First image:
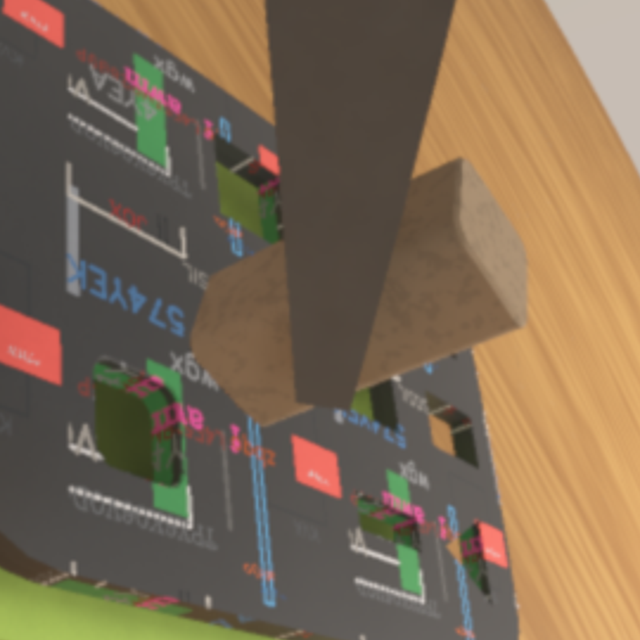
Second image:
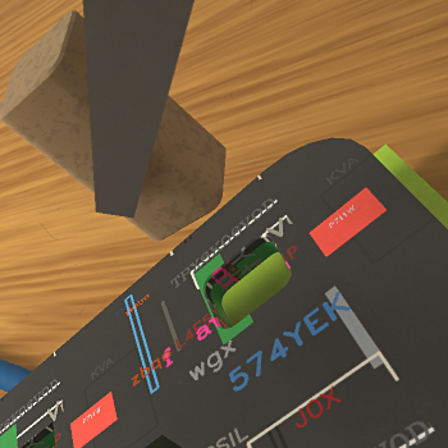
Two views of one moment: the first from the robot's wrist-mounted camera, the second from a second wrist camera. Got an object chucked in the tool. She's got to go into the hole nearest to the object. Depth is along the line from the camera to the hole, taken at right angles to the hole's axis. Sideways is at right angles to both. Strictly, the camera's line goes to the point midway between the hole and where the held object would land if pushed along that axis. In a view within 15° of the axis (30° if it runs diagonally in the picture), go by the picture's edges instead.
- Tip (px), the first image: (237,350)
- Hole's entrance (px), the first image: (139,422)
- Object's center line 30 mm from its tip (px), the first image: (435,264)
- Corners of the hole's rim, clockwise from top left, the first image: (95,352), (177,388), (183,491), (97,460)
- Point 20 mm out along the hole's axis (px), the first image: (242,372)
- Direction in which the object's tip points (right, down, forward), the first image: [-0.77, 0.25, 0.59]
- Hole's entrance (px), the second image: (244,280)
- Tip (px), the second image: (190,195)
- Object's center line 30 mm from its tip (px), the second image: (71,94)
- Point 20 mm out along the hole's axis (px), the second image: (181,224)
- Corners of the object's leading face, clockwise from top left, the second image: (162,185), (226,145), (221,205), (154,244)
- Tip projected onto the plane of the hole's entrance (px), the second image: (265,263)
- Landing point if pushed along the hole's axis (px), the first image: (113,412)
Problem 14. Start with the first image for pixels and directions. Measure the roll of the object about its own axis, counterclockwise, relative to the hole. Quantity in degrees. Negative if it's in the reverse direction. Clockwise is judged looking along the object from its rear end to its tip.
-23
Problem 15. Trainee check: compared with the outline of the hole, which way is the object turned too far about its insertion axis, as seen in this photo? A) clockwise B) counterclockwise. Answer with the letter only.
A
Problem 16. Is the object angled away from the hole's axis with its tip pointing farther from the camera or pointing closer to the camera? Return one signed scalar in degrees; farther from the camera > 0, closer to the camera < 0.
-1
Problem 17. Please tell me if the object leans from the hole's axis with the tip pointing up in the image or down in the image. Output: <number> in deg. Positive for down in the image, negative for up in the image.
-2
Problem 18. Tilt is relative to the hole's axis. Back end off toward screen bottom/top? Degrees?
Toward screen bottom, 2°
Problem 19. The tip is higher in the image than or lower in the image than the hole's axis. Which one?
Higher
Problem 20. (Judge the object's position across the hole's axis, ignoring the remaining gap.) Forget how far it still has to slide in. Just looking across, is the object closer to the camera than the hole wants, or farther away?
closer
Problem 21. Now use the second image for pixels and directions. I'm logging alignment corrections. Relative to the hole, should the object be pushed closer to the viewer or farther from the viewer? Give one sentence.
It should be pushed farther from the viewer.
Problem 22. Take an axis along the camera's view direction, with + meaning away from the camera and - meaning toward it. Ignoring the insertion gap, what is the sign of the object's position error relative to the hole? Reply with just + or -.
-
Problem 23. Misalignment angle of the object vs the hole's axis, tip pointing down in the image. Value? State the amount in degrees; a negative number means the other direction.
-2
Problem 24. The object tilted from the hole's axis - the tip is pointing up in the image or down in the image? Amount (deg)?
Up, 2°
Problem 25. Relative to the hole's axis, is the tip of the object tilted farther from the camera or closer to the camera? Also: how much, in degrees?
Closer, 1°
